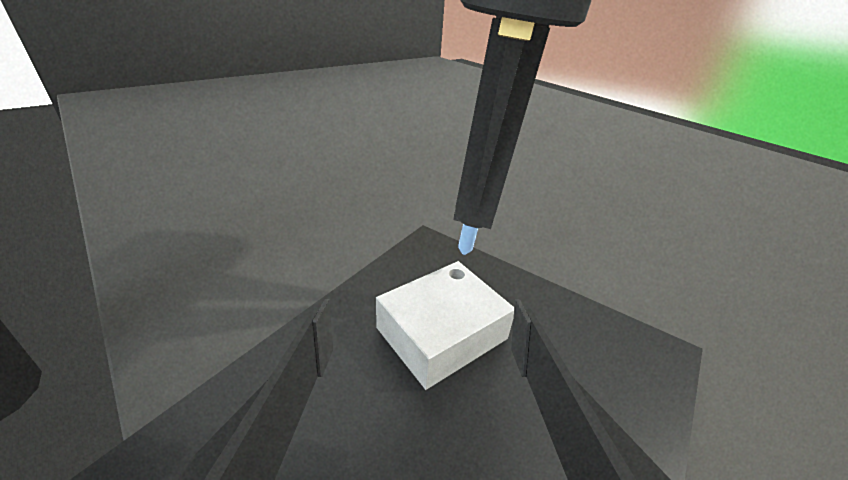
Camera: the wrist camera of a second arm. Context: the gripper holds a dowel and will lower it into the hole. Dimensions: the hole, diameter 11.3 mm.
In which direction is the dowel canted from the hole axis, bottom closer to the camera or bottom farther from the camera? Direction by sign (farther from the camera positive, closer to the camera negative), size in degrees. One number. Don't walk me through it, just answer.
+8
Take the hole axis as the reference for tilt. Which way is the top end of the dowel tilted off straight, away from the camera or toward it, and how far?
Toward the camera, 8 degrees
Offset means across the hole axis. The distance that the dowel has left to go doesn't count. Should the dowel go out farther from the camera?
No
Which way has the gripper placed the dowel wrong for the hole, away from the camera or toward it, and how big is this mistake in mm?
Away from the camera, 5 mm.
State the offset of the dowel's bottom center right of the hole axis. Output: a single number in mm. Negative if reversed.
+3
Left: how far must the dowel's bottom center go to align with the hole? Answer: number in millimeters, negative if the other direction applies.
+3
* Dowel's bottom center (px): (464, 253)
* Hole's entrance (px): (456, 274)
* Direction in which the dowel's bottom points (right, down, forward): [-0.10, 0.72, 0.69]
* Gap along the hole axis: 15 mm
